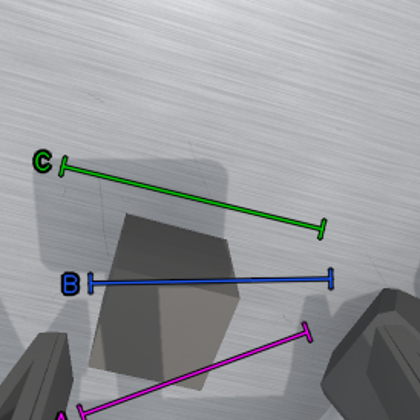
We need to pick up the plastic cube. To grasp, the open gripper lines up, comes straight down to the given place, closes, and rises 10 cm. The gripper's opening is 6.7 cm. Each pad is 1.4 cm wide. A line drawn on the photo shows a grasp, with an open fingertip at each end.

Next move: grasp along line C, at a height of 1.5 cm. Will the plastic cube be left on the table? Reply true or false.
true
